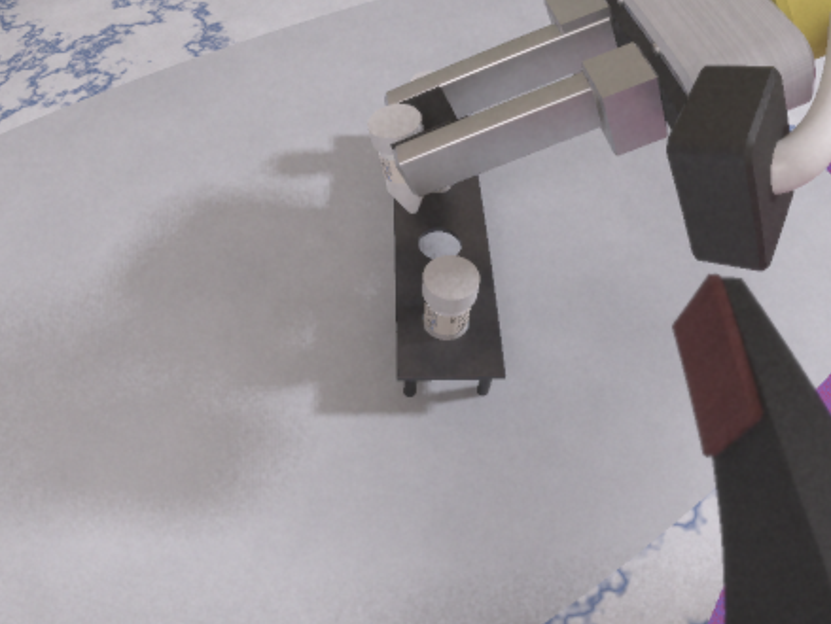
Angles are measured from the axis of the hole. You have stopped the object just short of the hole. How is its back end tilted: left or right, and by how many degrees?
Left, 9.8°

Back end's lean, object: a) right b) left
b

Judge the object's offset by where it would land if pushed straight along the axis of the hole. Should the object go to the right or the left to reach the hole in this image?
The right

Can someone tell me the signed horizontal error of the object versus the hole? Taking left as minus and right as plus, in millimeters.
-12.3 mm

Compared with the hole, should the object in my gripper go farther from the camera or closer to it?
It should go closer to the camera.
